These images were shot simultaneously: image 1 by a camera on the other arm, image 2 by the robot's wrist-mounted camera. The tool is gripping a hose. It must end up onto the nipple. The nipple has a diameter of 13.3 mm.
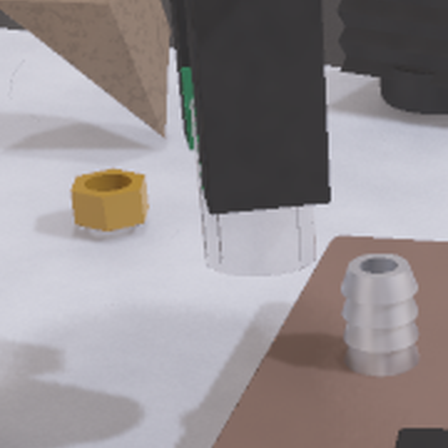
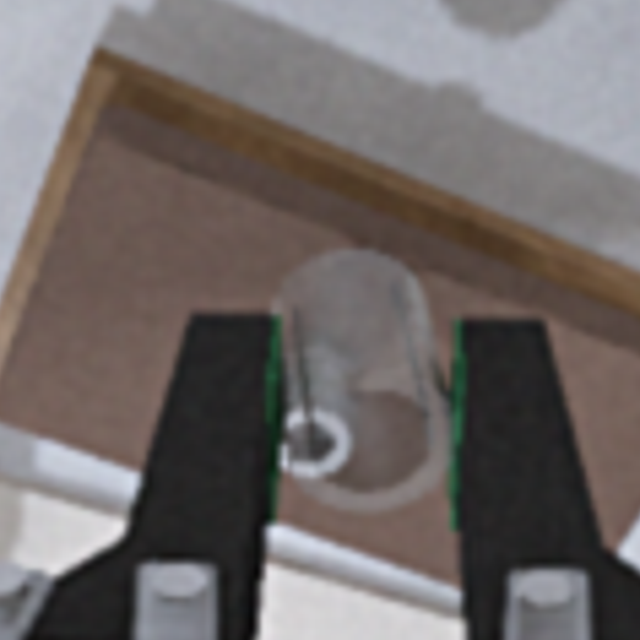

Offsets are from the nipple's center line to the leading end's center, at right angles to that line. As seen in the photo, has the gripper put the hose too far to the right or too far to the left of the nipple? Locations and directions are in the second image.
It has put it too far to the right.
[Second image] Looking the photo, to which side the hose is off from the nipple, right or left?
Right
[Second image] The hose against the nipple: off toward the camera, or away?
toward the camera
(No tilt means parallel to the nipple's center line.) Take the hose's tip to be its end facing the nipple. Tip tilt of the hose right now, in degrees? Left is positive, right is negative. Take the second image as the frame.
+6°
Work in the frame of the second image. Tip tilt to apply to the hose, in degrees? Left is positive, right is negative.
-6°
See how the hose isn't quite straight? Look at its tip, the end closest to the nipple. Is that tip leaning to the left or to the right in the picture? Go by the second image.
Left
